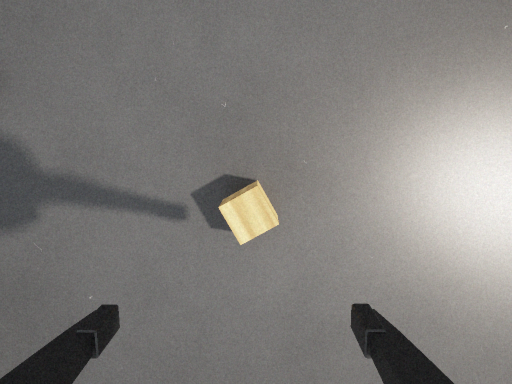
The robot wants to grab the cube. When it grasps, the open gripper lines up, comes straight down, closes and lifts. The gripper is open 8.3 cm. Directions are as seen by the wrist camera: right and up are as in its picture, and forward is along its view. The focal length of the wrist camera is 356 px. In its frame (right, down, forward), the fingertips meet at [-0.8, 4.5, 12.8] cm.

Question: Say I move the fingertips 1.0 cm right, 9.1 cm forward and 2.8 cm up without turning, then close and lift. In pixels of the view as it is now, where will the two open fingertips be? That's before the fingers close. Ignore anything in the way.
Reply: [192, 218] and [327, 217]

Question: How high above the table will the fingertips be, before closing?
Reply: 0.8 cm

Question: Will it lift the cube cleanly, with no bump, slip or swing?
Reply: Yes.

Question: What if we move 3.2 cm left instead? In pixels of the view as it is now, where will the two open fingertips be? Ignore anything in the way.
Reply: [30, 315] and [260, 314]

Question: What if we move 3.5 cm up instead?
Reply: [119, 218] and [350, 216]

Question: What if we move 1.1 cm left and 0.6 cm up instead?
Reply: [88, 299] and [318, 299]

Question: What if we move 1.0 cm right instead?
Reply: [148, 316] and [379, 315]

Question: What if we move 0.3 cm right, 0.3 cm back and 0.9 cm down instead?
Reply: [125, 346] and [361, 345]

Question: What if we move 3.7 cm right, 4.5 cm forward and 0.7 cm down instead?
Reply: [232, 298] and [403, 297]

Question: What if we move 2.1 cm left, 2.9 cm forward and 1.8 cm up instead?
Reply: [97, 253] and [284, 252]

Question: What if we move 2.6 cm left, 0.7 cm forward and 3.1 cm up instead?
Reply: [59, 229] and [277, 228]
